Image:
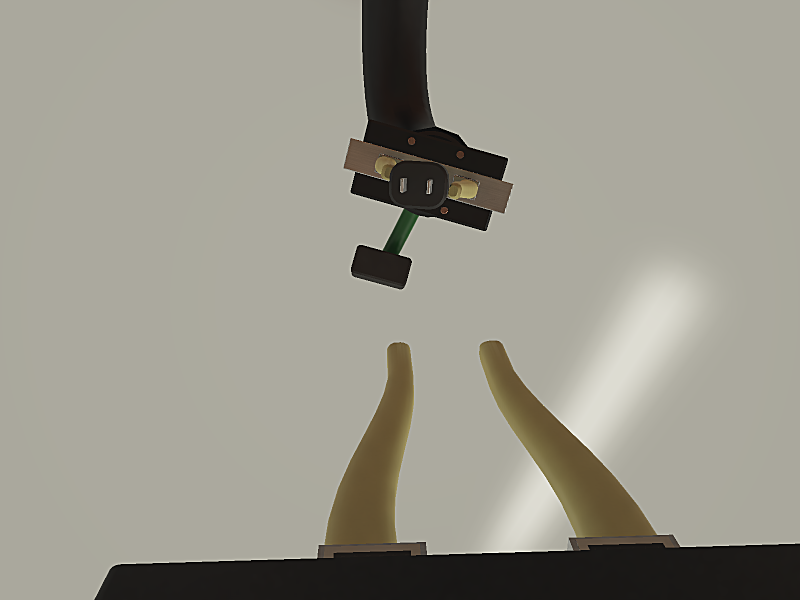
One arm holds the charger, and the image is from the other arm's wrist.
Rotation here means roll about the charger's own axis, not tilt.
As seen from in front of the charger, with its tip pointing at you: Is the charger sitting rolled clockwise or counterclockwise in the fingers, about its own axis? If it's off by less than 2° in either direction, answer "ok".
counterclockwise
